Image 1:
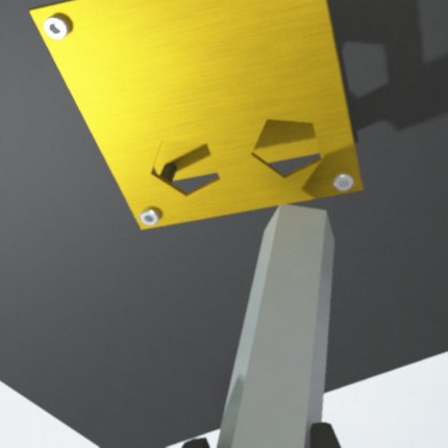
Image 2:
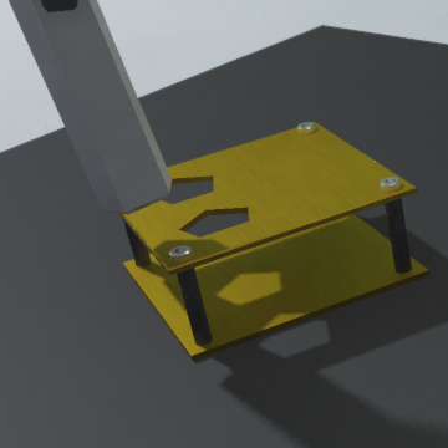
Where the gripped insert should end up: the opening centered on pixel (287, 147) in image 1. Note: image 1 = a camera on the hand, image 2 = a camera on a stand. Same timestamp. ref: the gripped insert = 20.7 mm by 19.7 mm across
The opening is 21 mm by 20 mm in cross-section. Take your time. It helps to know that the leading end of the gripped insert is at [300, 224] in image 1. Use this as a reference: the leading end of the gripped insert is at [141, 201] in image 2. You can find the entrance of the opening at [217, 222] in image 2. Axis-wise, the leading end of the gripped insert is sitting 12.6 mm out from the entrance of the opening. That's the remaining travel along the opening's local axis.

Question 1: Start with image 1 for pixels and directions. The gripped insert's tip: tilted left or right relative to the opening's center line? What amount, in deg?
6° right
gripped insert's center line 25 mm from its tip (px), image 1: [289, 301]
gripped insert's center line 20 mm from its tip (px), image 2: [112, 132]
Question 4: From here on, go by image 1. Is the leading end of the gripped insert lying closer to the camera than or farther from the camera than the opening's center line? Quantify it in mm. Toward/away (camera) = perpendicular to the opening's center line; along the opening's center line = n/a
18.5 mm farther
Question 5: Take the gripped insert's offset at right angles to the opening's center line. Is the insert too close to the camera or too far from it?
Too far
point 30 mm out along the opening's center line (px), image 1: [284, 213]
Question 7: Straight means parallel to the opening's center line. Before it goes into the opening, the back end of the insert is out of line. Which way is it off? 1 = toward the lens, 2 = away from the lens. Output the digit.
2
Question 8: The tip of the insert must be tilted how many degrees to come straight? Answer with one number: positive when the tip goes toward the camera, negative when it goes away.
-8°
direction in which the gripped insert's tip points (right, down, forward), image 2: [0.30, 0.86, 0.41]
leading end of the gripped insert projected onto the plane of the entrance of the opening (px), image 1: [300, 198]
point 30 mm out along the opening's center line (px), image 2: [193, 121]
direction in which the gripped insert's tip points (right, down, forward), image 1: [0.11, -0.61, 0.78]
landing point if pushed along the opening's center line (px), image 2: [153, 242]
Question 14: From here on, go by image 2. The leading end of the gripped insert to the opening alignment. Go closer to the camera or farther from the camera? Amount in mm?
3.8 mm farther
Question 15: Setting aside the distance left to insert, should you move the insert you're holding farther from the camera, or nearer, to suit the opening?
Farther
